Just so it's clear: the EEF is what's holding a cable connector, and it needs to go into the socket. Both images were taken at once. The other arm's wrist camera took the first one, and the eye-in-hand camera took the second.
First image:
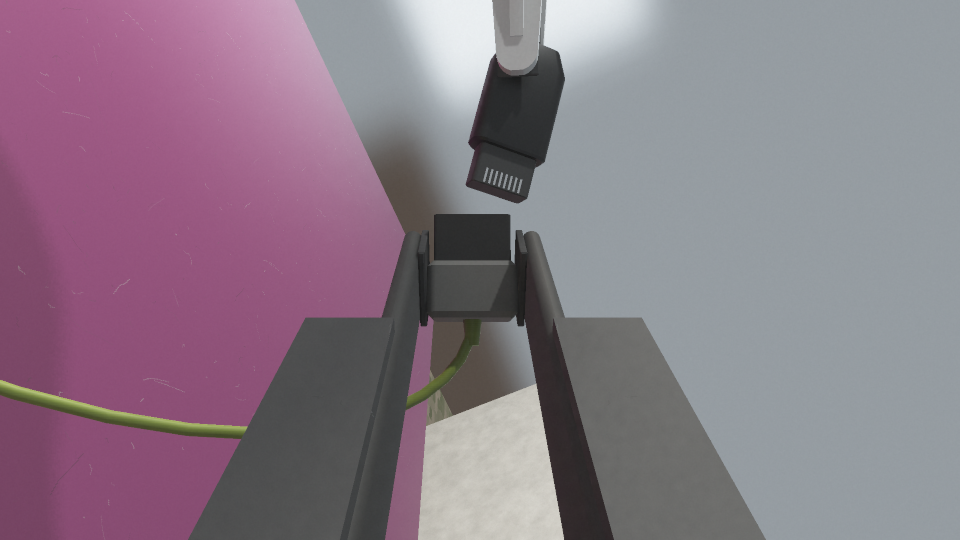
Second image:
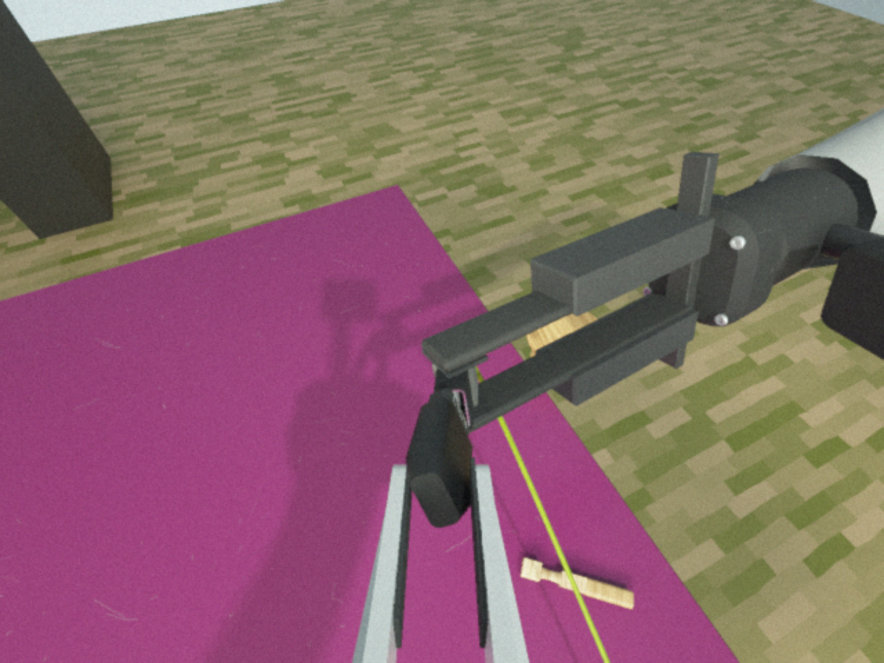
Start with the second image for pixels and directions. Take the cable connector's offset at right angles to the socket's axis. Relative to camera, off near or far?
Near
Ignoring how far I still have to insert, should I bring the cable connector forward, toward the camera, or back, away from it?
I should bring it back.
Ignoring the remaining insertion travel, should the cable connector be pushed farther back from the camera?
Yes.
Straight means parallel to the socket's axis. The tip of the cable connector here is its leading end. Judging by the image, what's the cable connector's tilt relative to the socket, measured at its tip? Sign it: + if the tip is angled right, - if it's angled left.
2°
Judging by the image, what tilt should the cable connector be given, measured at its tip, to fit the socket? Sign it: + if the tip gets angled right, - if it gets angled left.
-2°
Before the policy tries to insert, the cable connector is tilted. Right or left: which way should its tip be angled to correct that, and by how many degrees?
Left, 2 degrees
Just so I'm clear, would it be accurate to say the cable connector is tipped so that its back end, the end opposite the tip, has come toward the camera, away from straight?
Yes
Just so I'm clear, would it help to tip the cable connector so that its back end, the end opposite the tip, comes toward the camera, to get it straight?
No
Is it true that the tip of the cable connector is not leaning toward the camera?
Yes
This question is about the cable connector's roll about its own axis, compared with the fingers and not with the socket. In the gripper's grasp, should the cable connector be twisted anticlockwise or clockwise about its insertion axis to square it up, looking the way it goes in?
Clockwise
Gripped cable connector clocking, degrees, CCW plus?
+24°
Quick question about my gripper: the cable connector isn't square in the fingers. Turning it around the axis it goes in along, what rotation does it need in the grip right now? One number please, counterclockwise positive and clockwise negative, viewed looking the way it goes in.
-24°
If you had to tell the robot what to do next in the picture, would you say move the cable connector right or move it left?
I'd say move it right.
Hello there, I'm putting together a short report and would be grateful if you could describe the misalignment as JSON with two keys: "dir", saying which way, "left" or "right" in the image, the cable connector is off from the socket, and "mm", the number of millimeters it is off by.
{"dir": "left", "mm": 1.3}
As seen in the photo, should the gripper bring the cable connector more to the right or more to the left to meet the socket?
It should bring it more to the right.
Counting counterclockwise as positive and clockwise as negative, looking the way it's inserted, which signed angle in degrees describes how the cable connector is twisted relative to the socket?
16°
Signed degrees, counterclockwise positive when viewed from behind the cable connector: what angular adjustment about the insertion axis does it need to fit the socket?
-16
